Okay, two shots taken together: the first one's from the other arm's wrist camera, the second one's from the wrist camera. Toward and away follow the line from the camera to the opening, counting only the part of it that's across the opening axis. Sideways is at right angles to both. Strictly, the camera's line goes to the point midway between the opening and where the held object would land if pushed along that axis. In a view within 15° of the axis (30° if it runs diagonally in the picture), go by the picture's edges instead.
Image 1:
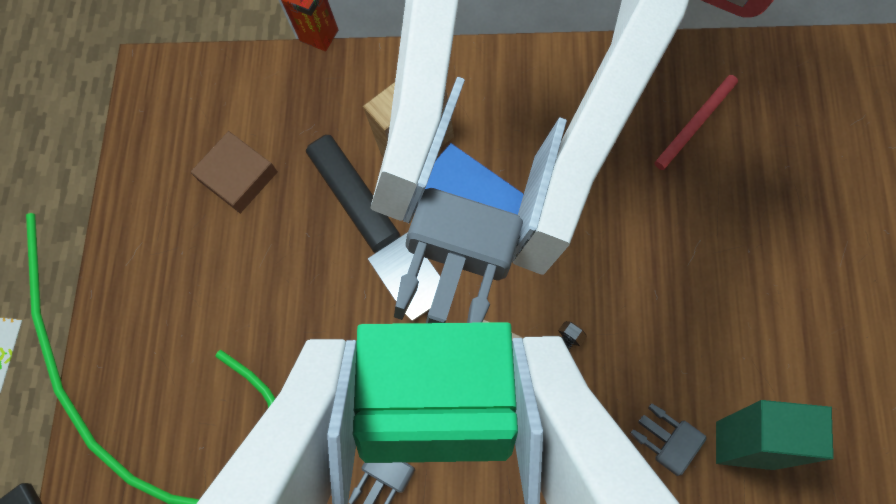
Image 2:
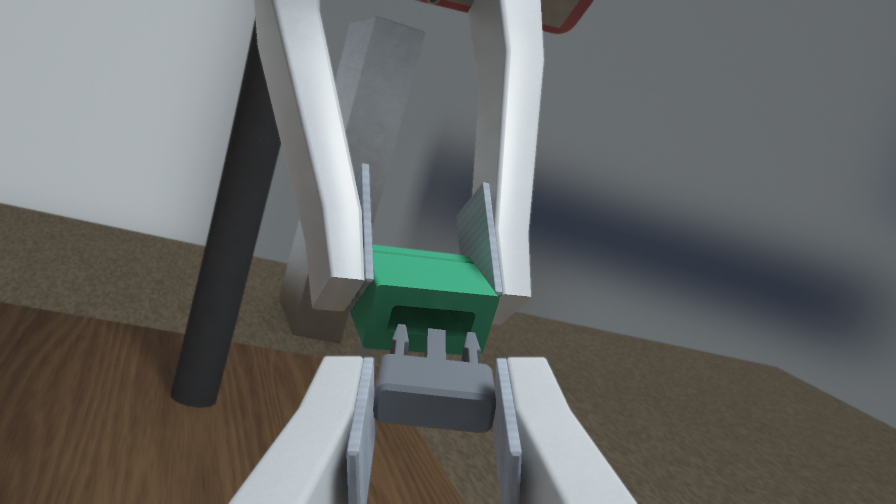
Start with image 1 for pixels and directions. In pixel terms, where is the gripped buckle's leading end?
(434, 324)
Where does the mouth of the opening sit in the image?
(434, 340)
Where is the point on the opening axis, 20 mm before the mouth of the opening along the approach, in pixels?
(433, 260)
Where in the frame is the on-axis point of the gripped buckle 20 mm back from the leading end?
(459, 248)
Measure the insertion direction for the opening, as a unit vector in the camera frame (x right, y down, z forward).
[0.02, 0.86, -0.51]
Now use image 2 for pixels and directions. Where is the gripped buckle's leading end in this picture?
(434, 340)
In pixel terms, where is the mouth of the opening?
(432, 321)
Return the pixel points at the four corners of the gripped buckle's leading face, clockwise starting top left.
(397, 323), (475, 332), (471, 356), (394, 347)
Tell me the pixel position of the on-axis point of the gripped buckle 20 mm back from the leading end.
(434, 382)
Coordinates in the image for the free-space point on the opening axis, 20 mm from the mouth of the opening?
(456, 367)
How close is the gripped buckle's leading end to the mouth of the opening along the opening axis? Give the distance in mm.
4.8 mm
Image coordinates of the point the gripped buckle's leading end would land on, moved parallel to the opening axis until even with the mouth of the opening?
(429, 329)
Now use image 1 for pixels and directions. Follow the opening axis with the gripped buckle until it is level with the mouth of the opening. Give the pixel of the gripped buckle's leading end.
(434, 345)
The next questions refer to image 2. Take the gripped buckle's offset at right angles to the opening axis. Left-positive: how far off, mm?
1.4 mm
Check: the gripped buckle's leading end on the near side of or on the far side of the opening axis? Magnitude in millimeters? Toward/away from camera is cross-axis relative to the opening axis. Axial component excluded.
1.7 mm to the far side
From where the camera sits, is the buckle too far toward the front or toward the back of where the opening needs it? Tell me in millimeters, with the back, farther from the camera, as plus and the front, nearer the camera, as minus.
+1.7 mm
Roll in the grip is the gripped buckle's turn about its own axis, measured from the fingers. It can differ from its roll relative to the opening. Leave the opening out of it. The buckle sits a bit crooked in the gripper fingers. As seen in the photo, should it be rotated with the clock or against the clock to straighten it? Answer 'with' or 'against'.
against
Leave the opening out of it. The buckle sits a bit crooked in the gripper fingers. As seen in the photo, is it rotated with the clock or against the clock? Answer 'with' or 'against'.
with
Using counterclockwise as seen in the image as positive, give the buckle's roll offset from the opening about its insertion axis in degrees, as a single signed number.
7
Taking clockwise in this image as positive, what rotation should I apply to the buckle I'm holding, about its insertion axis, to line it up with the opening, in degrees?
+7°
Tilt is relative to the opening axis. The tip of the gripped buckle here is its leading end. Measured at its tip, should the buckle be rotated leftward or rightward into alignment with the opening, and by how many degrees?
Leftward, 12°
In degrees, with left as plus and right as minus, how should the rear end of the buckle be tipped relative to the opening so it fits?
-12°
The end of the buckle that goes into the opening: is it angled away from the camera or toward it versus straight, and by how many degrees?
Away from the camera, 12°
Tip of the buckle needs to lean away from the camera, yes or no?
No
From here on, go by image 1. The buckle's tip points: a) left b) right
a
